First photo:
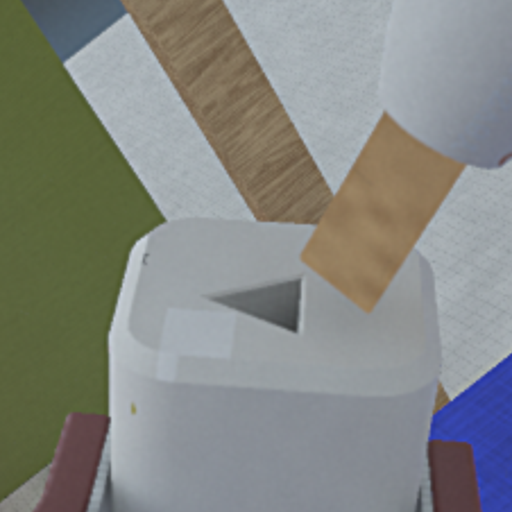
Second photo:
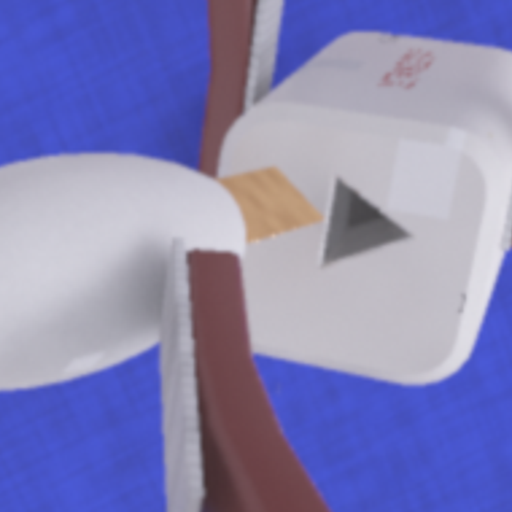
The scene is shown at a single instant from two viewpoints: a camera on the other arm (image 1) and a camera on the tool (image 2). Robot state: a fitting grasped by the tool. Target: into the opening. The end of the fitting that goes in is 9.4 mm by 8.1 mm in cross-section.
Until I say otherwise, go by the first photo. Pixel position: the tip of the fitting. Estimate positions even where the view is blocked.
x=345, y=280
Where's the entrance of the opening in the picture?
x=268, y=300
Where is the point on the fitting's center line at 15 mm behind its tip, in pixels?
x=422, y=156
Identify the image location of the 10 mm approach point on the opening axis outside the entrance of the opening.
x=275, y=213
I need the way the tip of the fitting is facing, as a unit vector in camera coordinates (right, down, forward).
[-0.41, 0.67, 0.62]
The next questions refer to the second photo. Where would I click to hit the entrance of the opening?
x=355, y=227
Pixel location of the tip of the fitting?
x=289, y=208
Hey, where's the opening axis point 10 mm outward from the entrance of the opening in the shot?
x=340, y=248
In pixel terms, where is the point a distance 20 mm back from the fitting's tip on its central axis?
x=186, y=234
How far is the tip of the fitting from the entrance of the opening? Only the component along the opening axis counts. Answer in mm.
4.1 mm
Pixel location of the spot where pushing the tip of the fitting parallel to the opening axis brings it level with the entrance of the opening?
x=296, y=200
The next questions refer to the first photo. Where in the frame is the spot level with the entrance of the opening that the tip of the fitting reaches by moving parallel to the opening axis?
x=340, y=316
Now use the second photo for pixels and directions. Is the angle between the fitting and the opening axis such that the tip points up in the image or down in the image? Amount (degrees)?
2 deg down
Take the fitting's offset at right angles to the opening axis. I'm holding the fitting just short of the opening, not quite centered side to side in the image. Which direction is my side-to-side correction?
Rightward.
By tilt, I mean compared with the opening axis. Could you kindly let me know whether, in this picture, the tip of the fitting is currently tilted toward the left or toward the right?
The tip is tilted toward the right.
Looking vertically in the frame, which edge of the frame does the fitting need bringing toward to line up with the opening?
The bottom edge
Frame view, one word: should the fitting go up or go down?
down
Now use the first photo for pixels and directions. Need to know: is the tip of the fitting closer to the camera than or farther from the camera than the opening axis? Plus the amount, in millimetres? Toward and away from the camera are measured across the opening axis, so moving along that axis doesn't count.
1.9 mm closer
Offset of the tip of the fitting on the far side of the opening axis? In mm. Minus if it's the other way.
-1.9
